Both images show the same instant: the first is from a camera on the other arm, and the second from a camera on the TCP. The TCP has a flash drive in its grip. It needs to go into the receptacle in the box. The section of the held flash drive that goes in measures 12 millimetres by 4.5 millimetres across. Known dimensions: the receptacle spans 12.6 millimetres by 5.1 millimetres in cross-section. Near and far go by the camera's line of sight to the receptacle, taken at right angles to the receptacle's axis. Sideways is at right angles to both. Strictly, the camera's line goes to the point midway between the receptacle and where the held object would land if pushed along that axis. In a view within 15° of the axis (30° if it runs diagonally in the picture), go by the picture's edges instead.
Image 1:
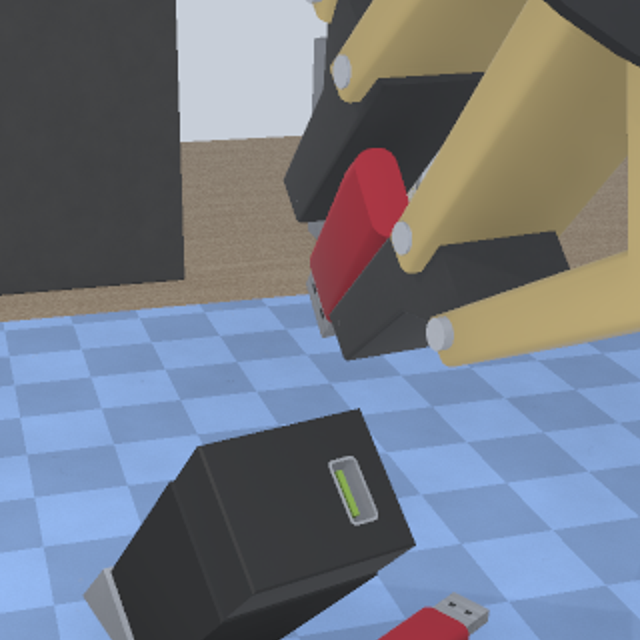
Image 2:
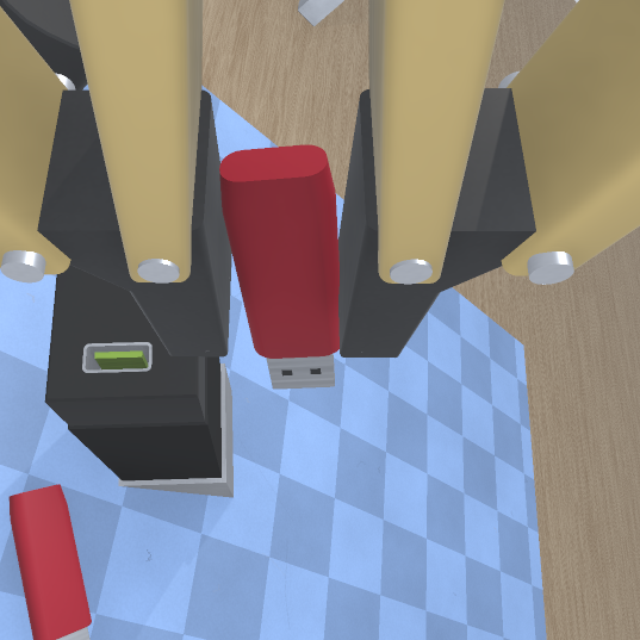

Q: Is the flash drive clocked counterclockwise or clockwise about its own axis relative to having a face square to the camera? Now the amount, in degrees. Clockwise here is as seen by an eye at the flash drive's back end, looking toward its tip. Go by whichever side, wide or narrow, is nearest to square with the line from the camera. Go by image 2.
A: 7 deg clockwise
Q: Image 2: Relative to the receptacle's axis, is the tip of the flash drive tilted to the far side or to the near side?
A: Near side
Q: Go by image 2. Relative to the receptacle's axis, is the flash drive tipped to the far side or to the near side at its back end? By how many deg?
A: 17 deg to the far side
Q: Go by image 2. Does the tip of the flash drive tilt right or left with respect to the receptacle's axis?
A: Right
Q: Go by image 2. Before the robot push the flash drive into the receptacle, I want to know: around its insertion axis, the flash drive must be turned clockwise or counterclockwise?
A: Counterclockwise
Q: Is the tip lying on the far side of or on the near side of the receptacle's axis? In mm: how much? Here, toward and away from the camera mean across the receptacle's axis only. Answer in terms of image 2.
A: 14 mm to the near side
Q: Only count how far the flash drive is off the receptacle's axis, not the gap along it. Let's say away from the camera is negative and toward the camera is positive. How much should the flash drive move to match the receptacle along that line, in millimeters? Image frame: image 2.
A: -14 mm
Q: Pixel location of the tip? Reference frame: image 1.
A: (324, 308)
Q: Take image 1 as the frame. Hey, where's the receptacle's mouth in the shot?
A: (353, 490)
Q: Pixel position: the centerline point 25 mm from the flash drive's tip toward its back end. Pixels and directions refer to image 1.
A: (349, 260)
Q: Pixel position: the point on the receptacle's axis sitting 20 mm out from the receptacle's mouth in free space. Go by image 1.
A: (398, 450)
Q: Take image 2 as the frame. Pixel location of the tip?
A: (303, 379)
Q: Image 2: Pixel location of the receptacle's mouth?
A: (117, 357)
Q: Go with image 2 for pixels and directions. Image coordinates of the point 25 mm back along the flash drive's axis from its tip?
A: (291, 294)
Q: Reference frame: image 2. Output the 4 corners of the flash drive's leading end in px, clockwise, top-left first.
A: (273, 370), (334, 368), (335, 387), (272, 390)
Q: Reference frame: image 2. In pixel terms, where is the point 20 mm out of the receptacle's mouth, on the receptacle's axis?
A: (95, 316)
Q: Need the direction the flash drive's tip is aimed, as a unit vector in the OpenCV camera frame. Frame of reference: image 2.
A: [0.12, 0.60, 0.79]
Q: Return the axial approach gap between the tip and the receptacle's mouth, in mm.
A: 4
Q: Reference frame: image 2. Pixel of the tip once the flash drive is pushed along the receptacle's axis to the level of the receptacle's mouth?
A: (302, 385)
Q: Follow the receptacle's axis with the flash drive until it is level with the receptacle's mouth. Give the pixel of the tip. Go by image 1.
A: (316, 318)
